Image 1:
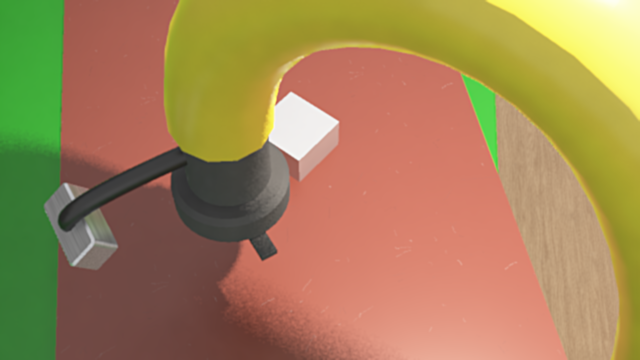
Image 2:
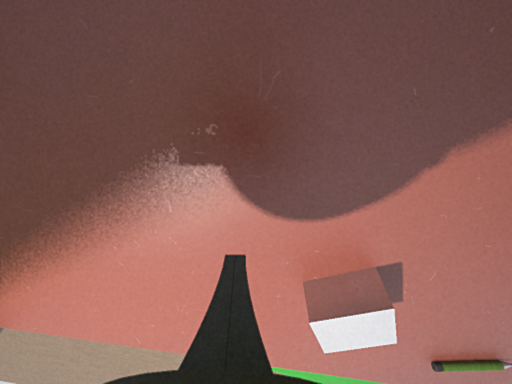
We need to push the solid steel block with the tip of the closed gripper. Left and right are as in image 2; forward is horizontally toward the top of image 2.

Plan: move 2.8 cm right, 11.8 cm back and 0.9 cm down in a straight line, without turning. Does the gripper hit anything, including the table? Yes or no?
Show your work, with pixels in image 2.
Path of the gripper's tip: (235, 258) to (279, 342)
Height above the table: 4.0 cm to 3.1 cm
Nothing is in the way.
Answer: No
